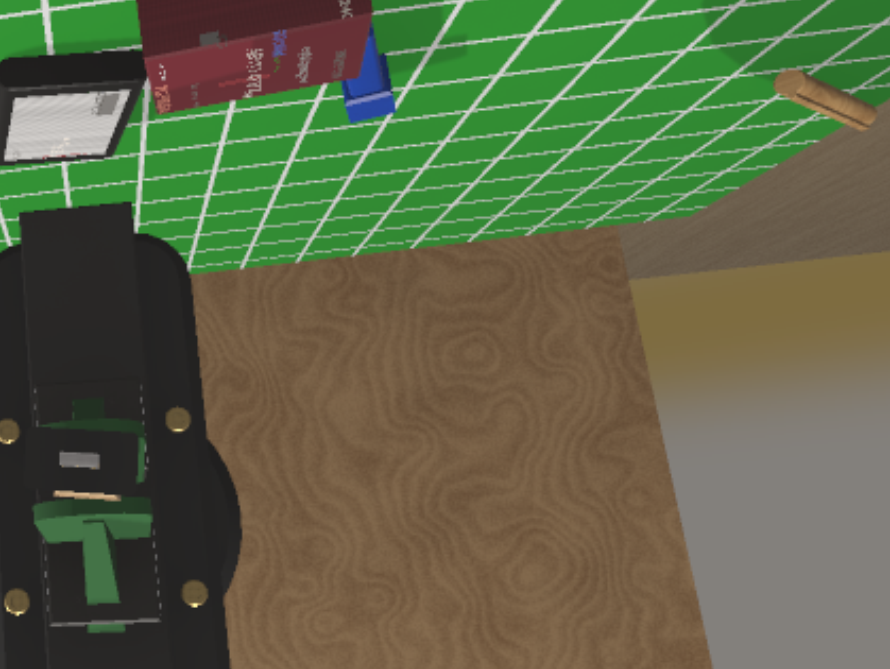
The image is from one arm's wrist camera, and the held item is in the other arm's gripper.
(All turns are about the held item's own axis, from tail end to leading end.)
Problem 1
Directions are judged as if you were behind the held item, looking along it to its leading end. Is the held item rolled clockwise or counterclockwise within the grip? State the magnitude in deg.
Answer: Counterclockwise, 7 deg
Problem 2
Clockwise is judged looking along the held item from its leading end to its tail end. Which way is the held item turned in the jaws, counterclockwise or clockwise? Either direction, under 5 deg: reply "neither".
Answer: Clockwise
